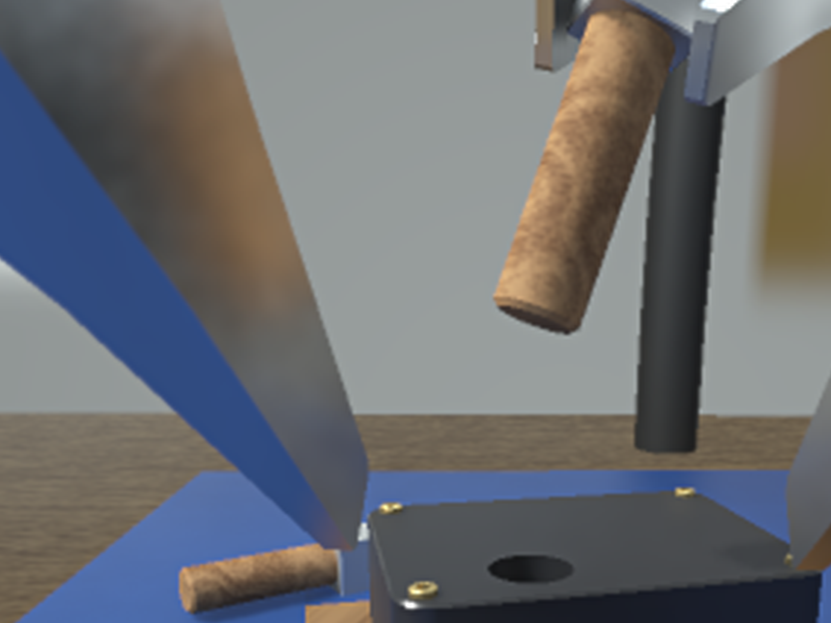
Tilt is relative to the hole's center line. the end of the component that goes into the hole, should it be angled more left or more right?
right
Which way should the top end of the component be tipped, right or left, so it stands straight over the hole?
It should be tipped left.
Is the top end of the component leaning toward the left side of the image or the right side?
Right side
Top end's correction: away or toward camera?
toward
